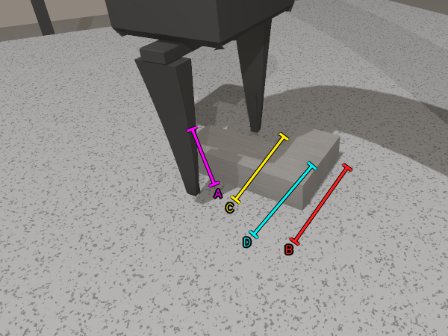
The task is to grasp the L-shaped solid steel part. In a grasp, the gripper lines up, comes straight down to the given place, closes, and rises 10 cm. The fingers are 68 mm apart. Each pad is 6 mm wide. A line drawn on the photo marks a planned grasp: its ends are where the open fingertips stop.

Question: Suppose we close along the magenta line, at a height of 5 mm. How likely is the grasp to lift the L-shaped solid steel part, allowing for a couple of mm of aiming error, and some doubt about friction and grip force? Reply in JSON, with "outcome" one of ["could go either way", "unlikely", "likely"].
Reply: {"outcome": "unlikely"}
